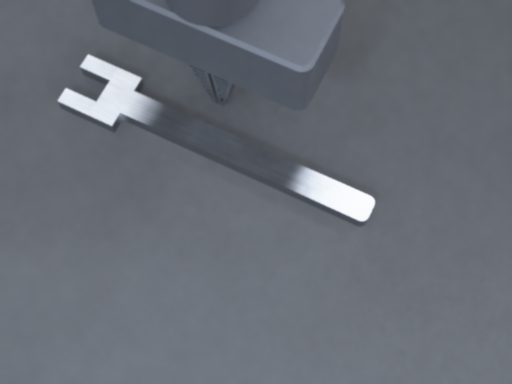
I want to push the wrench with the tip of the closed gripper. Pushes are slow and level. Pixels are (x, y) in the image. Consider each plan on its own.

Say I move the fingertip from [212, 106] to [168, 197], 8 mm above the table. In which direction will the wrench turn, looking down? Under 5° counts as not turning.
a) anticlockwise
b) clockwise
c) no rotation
a

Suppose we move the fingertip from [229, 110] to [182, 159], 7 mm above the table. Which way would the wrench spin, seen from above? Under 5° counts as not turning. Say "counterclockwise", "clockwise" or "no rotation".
no rotation

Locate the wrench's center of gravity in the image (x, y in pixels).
[203, 139]

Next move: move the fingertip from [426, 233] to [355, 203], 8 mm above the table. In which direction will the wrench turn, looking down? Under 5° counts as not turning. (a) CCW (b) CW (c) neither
c

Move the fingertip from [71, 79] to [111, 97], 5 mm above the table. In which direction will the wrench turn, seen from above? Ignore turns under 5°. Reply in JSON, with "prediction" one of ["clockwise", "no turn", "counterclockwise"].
{"prediction": "no turn"}
